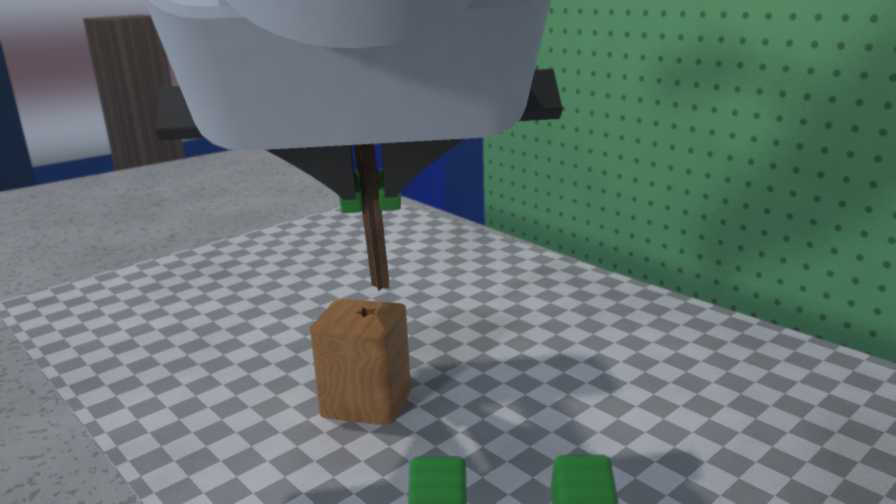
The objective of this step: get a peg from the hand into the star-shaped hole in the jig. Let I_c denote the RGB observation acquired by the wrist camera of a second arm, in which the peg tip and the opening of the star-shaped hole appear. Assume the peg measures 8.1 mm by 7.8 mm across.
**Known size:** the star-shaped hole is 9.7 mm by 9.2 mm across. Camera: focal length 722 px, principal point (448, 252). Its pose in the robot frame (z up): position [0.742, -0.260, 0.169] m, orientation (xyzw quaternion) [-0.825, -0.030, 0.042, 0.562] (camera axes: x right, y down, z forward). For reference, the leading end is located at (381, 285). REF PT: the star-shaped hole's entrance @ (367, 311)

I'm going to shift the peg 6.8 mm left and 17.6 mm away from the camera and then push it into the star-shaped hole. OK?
Not yet. That move goes the wrong way. Tilt the peg's top 2.0° right and 14.7° away from the camera, pivoting on its leading end. Shift the peg 6.8 mm left and 17.6 mm towards the camera. Then push it straight in.
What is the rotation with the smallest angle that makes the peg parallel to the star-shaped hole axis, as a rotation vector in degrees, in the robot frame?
[-15, -1, 0]
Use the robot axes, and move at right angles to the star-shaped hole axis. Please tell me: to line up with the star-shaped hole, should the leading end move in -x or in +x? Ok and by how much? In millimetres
-x, 2.7 mm
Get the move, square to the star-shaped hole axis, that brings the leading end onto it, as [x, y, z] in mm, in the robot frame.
[-2.7, -18.6, 0.0]
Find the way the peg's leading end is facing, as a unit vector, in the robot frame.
[-0.02, 0.26, -0.97]
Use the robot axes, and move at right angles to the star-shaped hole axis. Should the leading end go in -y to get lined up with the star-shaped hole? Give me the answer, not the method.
Yes
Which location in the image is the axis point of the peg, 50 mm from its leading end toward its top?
(369, 185)
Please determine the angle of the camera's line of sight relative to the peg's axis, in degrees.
51.6°
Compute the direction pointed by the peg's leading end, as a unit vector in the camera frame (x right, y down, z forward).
[0.04, 0.81, 0.59]
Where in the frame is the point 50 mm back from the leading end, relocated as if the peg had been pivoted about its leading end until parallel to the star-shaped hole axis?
(372, 172)
